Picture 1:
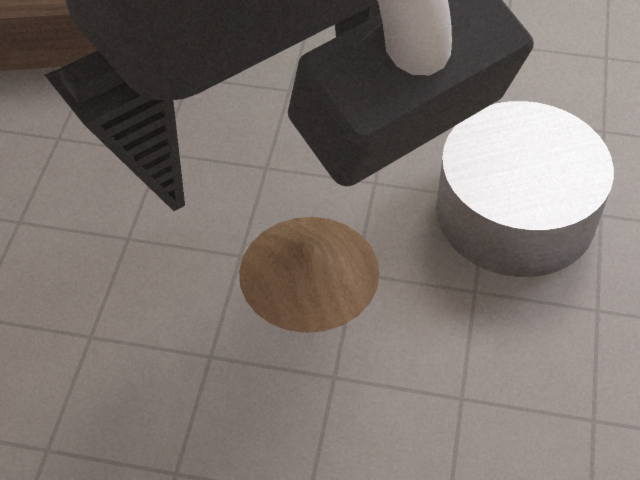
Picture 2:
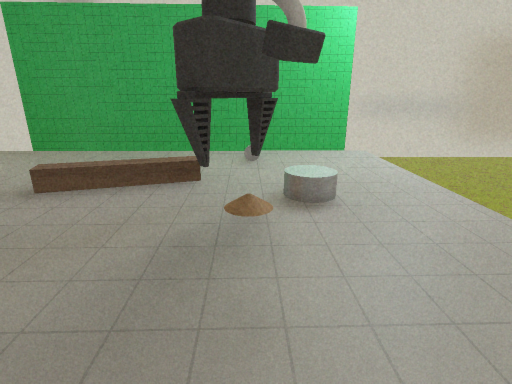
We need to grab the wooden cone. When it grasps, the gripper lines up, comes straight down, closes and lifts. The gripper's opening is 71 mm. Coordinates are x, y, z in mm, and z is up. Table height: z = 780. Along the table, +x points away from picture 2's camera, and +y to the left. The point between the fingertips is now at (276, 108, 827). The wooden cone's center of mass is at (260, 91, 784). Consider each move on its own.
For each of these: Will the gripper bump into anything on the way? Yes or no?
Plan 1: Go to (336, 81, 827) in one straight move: No
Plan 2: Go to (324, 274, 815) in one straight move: No
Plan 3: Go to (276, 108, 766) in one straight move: Yes
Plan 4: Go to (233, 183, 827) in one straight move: No
